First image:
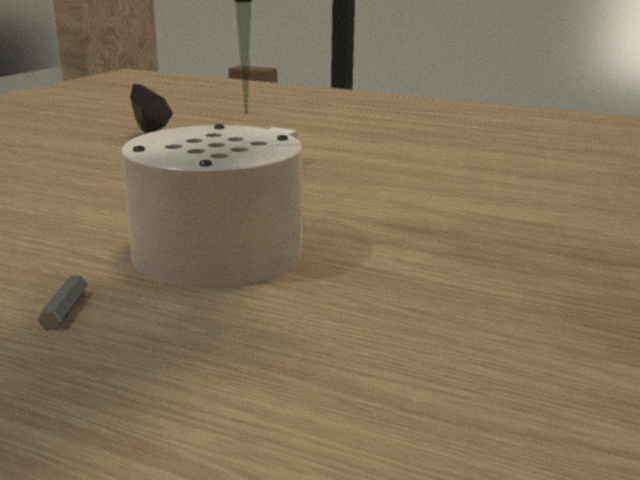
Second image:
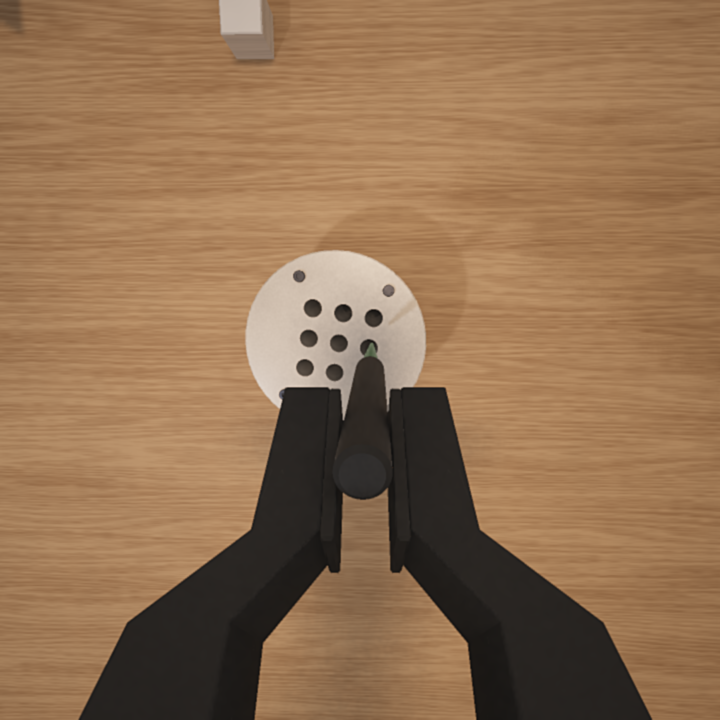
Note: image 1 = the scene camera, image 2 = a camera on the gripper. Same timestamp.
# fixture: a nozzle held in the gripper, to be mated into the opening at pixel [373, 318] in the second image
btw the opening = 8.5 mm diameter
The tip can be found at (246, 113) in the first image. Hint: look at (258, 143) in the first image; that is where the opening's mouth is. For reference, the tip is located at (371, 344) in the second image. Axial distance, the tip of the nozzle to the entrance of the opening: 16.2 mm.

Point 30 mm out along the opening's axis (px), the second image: (373, 325)
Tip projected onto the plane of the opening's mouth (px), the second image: (372, 338)
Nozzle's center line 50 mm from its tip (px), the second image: (369, 370)
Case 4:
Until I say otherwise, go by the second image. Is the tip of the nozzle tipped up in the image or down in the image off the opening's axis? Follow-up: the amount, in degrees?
0°
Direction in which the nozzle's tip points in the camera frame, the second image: [0.03, -0.20, 0.98]
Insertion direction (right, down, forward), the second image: [0.03, -0.20, 0.98]
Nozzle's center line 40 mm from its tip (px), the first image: (243, 23)
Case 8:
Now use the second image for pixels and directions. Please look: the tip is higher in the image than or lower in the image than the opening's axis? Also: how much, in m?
Lower, 0.0096 m
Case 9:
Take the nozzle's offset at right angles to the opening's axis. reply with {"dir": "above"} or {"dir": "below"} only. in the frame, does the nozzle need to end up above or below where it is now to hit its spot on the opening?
{"dir": "above"}
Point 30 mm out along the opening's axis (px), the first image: (257, 80)
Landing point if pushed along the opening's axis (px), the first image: (247, 147)
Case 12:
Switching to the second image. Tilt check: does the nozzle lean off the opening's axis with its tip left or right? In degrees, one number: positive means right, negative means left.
0
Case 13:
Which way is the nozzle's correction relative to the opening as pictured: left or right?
Right
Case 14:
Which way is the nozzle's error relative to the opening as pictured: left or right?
Left
